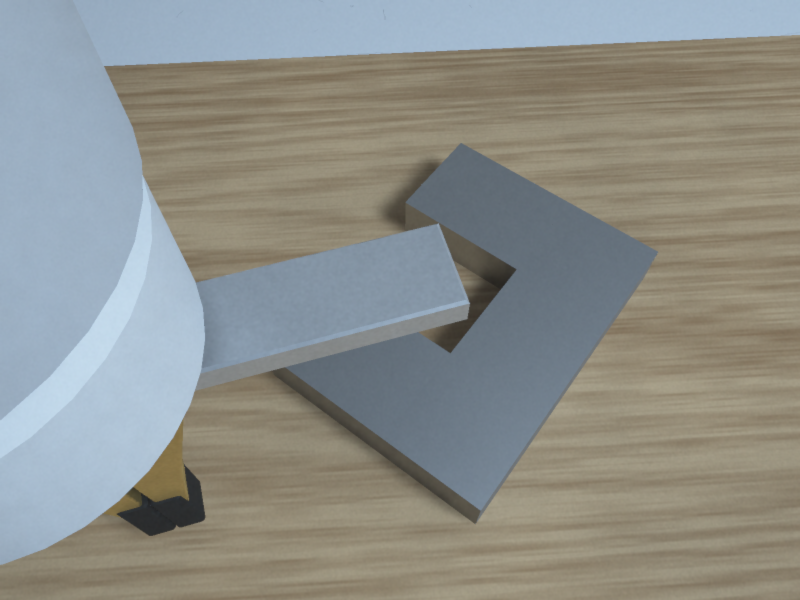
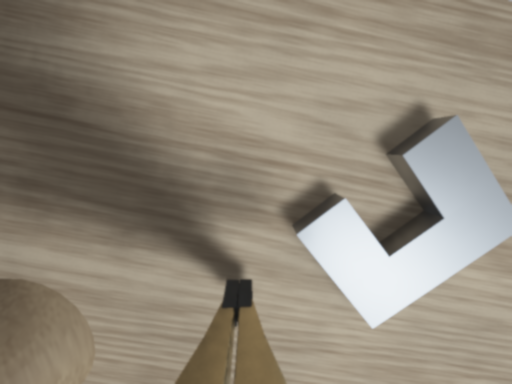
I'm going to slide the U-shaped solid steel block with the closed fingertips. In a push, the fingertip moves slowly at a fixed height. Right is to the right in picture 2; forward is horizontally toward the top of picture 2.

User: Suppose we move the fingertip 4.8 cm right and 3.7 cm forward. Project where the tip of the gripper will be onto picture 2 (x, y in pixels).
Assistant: [333, 220]

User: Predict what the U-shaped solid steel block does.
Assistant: It slides, and turns clockwise by about 15° (seen from above).

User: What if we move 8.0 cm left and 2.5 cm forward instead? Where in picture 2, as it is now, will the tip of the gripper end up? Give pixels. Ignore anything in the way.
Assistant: [80, 245]
